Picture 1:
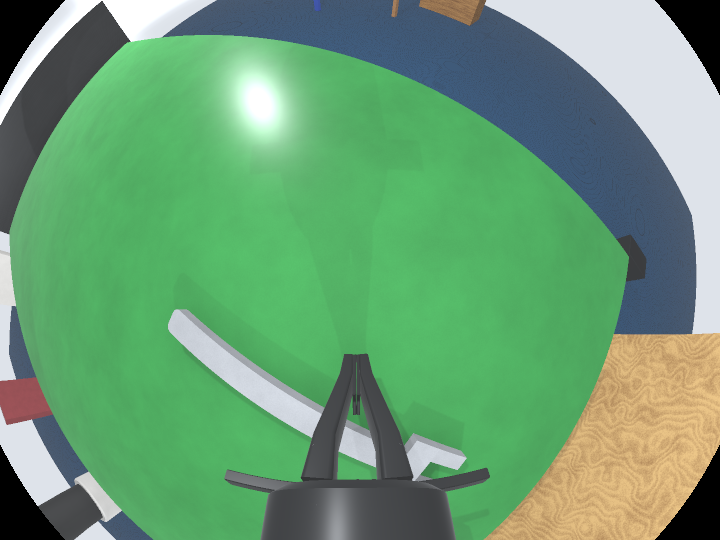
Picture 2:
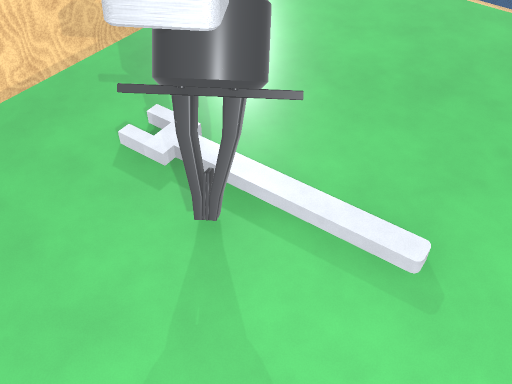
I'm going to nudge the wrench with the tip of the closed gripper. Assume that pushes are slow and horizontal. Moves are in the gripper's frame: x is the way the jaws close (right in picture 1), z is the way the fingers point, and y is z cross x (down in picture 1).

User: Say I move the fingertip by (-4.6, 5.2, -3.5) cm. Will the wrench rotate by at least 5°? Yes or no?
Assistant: Yes
